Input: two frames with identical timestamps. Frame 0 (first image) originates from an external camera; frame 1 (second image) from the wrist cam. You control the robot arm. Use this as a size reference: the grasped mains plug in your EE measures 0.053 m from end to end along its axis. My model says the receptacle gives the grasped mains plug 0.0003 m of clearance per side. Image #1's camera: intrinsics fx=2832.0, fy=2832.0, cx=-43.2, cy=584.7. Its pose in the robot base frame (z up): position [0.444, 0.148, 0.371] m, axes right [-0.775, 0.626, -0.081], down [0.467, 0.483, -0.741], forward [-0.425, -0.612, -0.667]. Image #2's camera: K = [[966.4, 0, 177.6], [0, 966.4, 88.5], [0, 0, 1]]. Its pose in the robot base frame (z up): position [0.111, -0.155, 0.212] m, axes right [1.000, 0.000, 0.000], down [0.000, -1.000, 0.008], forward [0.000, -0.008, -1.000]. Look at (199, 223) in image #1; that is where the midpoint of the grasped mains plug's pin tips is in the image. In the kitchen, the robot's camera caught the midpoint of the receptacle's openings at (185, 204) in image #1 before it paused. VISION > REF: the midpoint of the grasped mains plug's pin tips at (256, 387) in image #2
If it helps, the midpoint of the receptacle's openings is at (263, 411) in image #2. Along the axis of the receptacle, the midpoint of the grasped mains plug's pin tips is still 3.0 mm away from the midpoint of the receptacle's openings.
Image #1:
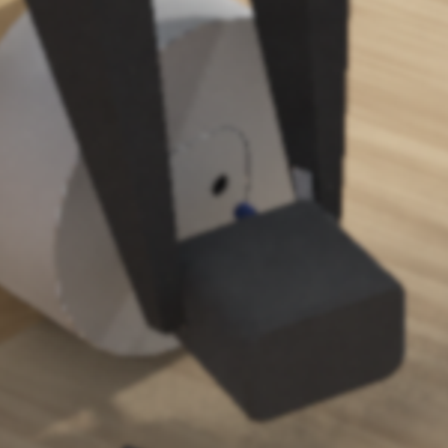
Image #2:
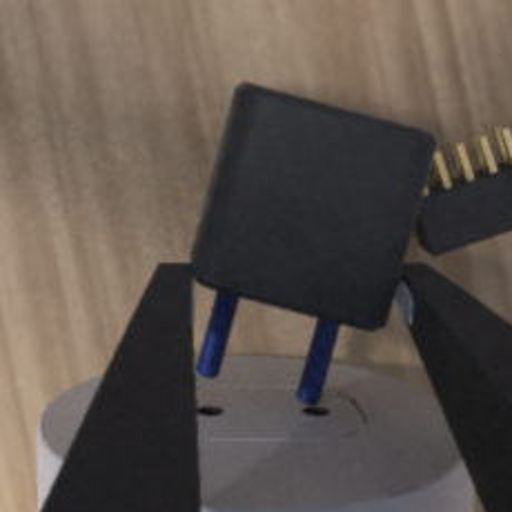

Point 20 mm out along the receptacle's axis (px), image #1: (253, 244)
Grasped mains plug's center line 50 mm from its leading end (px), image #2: (329, 123)
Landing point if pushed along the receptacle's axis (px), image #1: (189, 217)

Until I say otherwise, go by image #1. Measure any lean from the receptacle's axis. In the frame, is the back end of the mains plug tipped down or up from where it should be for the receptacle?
down

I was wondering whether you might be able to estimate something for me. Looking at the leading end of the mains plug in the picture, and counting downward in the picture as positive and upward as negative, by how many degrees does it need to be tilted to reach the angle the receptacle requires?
+10°
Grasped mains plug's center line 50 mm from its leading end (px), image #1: (320, 346)

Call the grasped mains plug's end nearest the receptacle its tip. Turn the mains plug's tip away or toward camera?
toward

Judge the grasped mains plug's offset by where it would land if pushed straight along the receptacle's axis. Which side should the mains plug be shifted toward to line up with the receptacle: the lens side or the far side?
the lens side

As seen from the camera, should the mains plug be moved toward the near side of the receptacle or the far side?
near

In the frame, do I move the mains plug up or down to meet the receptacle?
up

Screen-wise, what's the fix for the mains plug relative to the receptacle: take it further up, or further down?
Take it further up on the screen.
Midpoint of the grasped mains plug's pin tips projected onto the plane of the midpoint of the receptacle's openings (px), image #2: (256, 404)
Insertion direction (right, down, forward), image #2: [0.00, 1.00, 0.01]
